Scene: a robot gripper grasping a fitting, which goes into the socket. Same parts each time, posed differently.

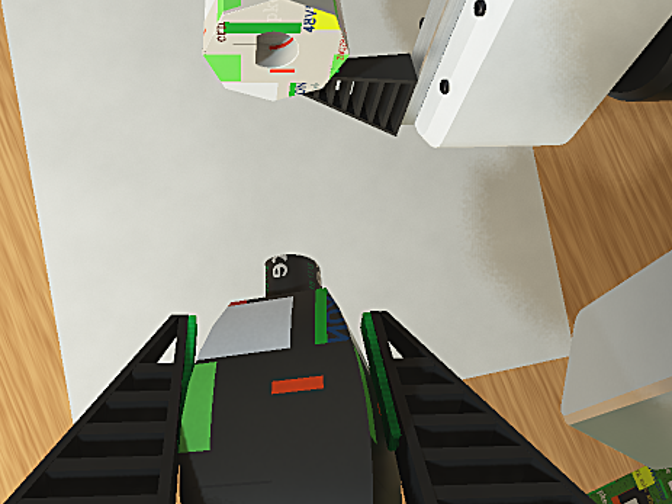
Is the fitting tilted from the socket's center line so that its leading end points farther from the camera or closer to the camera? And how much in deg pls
farther, 6°
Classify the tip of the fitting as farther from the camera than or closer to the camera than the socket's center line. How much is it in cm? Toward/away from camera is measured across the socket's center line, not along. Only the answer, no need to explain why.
closer, 0.17 cm
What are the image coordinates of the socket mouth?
x=272, y=50

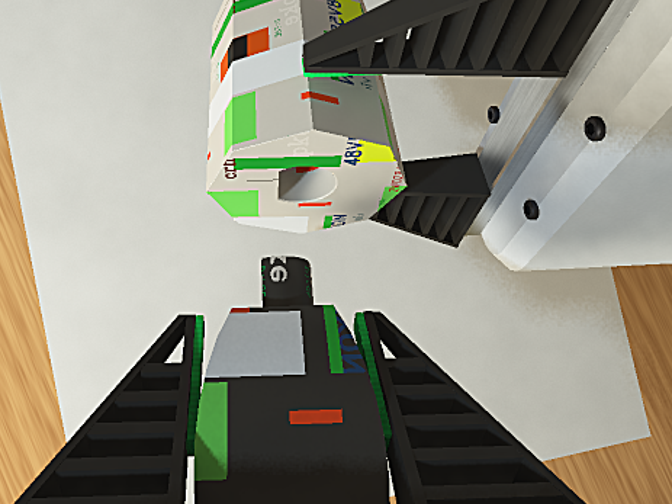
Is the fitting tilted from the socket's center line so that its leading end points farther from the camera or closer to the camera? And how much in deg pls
closer, 8°
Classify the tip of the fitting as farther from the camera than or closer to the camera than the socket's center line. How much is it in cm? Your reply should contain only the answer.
farther, 0.83 cm
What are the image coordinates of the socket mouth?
x=301, y=185

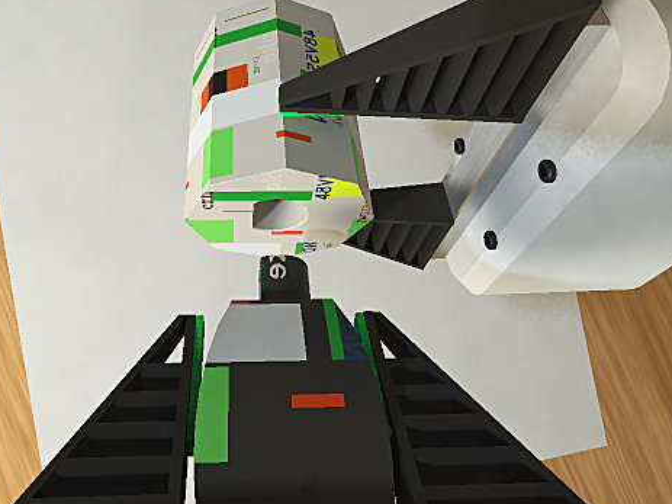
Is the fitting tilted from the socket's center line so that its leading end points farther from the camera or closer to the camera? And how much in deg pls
0°
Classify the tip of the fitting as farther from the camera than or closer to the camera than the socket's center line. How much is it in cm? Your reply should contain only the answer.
0.00 cm
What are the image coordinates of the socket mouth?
x=274, y=216

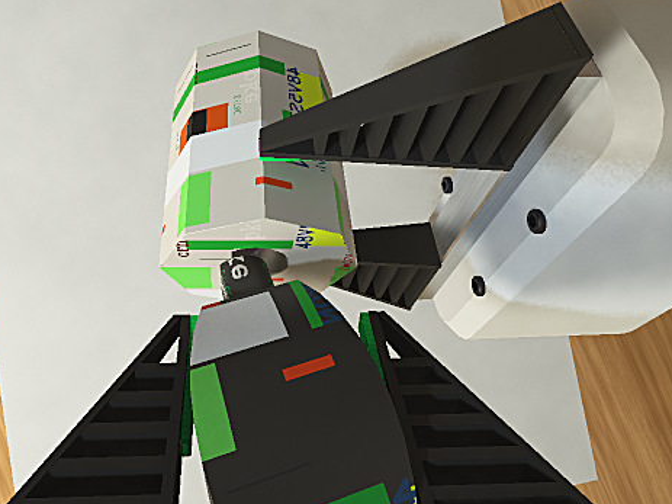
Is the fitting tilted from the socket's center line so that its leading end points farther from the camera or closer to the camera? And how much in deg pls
farther, 8°
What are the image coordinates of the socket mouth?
x=253, y=263

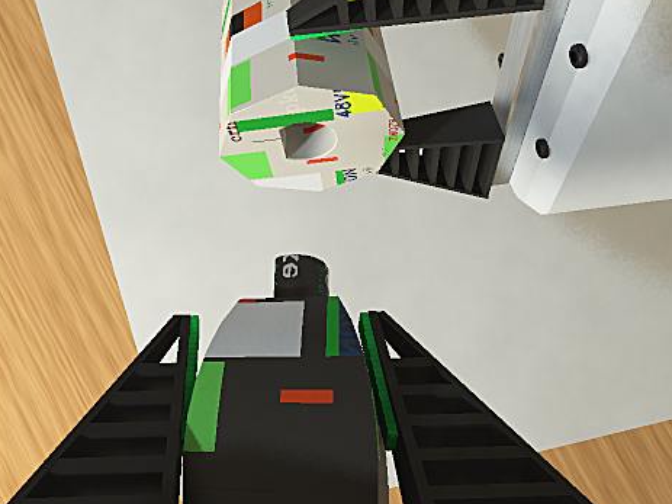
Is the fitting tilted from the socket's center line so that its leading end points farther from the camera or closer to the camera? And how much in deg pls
farther, 2°
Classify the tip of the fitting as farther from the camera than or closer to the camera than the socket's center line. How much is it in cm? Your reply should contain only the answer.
farther, 0.87 cm
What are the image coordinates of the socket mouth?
x=303, y=142

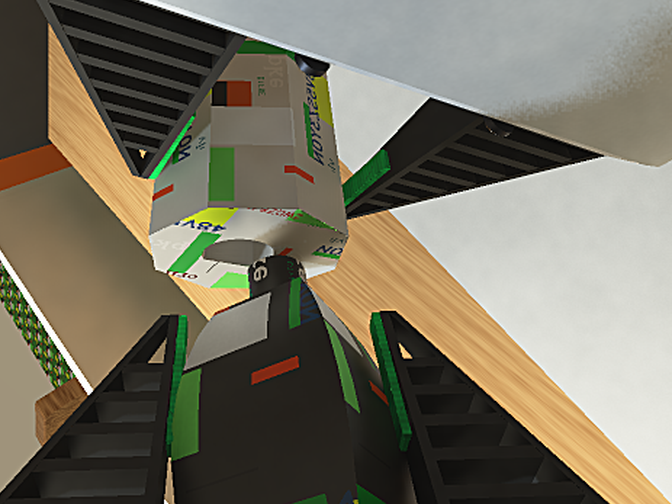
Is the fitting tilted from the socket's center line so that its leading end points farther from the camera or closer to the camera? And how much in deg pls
farther, 13°
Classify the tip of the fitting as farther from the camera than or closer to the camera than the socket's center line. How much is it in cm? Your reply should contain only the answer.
farther, 0.41 cm
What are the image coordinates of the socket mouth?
x=238, y=254

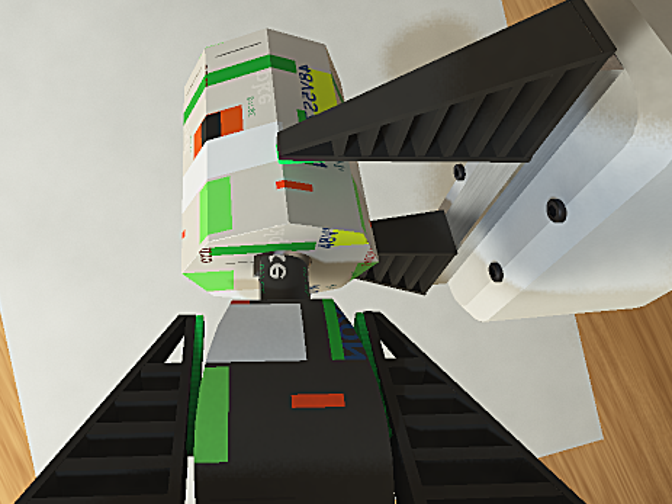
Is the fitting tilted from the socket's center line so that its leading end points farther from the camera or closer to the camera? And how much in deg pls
farther, 1°
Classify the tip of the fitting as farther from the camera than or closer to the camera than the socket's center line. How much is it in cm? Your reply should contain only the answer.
closer, 0.21 cm
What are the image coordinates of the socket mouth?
x=276, y=265

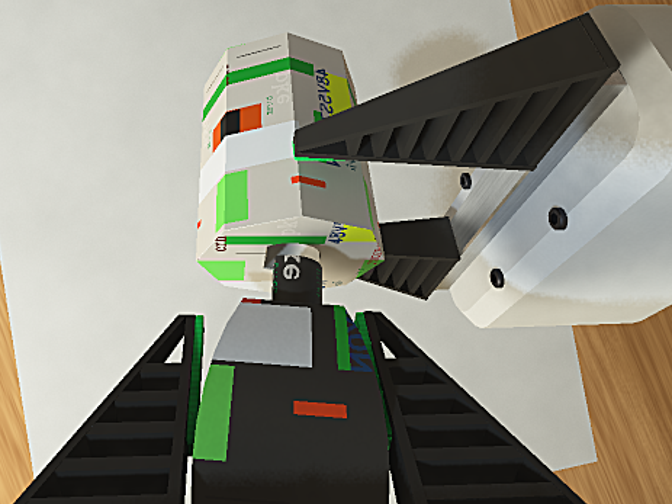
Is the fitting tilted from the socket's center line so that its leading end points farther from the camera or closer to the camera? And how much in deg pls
closer, 2°
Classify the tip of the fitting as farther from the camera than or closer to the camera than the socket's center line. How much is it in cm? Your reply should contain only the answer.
closer, 0.68 cm
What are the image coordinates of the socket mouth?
x=286, y=257
